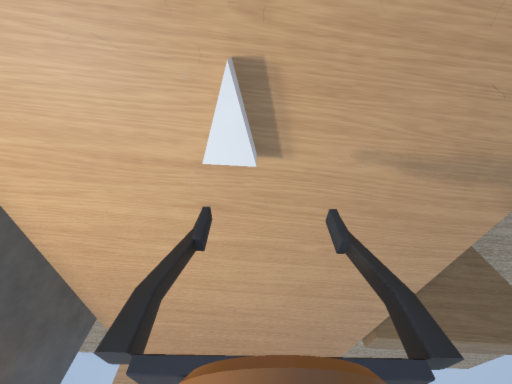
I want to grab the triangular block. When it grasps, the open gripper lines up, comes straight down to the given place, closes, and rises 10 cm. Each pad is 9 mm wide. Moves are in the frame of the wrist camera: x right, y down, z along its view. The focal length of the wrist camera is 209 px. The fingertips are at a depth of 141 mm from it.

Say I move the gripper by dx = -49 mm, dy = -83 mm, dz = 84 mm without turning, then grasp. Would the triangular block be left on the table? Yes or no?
No

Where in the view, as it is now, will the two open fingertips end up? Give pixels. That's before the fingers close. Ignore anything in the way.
[182, 127] and [255, 129]

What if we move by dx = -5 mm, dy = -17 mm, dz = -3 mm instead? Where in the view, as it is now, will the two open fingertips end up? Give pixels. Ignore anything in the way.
[203, 187] and [321, 190]

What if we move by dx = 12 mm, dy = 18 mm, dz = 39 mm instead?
[234, 229] and [325, 230]

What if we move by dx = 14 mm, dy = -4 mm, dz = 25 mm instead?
[235, 204] and [333, 206]

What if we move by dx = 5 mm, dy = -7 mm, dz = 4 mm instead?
[220, 201] and [332, 203]
